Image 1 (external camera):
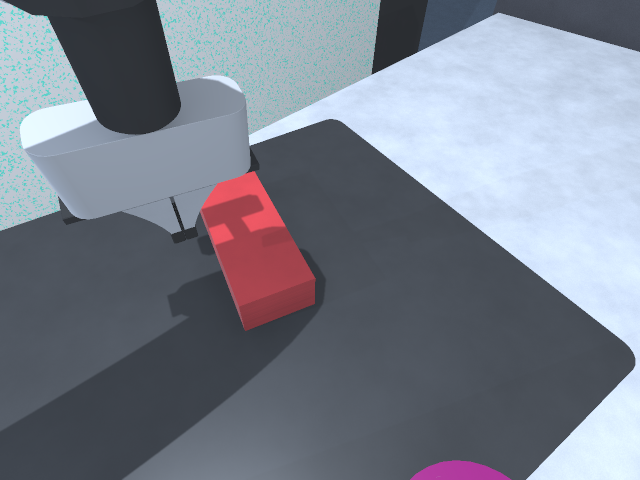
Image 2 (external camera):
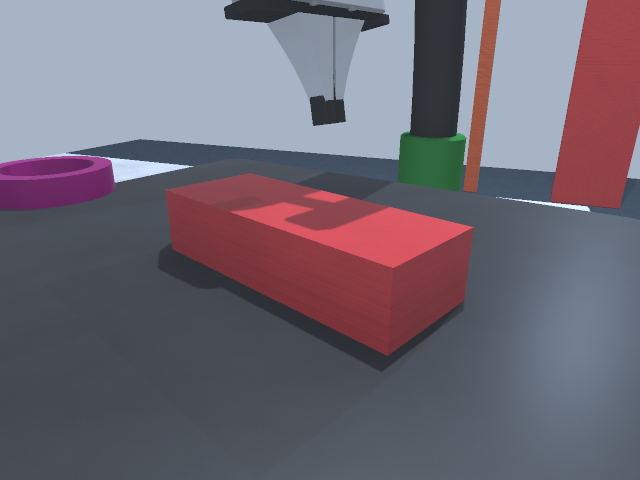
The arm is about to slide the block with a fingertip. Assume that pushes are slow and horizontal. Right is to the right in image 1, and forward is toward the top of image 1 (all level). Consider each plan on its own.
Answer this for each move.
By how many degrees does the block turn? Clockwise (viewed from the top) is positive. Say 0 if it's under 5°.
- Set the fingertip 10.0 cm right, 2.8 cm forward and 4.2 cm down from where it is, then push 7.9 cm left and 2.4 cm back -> 40
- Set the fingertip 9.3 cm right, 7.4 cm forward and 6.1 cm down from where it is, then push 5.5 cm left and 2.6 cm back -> 0
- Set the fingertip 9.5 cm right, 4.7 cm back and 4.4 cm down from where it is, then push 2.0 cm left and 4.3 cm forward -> 0
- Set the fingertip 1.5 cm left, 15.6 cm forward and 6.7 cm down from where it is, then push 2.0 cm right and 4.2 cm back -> 0
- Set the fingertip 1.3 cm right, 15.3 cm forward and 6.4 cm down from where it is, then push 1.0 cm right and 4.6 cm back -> 0
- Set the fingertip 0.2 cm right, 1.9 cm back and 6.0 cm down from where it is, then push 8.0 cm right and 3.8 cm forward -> -41
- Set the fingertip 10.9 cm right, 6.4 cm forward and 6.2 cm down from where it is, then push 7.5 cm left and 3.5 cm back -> 29
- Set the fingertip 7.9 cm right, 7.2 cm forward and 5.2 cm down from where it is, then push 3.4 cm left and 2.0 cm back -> 0
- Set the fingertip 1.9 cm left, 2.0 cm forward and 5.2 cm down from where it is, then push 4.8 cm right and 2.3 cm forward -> 0
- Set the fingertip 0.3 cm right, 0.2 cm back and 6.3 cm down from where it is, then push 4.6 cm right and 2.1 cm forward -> -26
